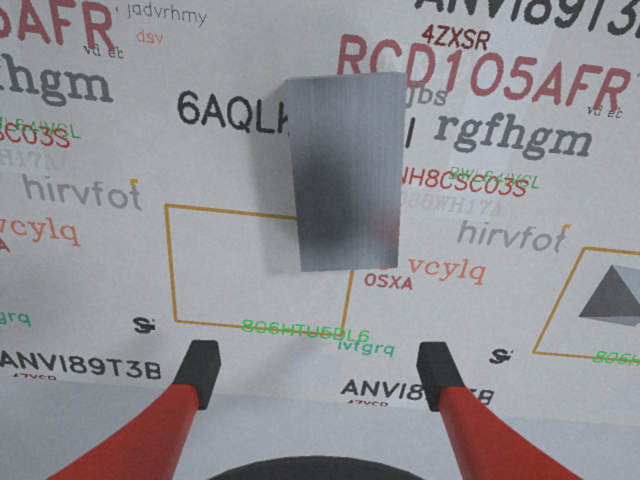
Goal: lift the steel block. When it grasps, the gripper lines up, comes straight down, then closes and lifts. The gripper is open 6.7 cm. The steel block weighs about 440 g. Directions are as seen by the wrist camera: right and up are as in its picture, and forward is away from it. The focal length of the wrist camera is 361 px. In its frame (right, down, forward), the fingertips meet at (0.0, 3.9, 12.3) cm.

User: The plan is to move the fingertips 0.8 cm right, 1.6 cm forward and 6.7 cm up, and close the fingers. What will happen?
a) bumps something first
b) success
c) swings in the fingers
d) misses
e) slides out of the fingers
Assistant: b

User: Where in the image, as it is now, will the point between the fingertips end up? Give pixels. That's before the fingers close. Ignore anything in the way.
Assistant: (339, 166)

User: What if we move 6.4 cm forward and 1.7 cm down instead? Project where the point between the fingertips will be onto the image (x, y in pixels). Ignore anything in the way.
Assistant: (319, 346)

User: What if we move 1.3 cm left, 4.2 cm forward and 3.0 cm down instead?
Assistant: (290, 389)

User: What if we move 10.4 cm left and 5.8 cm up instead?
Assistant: (11, 181)

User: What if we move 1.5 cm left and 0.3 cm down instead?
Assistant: (274, 361)

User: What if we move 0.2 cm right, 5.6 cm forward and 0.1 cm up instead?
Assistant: (323, 316)

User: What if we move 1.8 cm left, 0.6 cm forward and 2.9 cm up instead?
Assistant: (267, 265)

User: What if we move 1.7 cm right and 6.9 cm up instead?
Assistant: (367, 151)
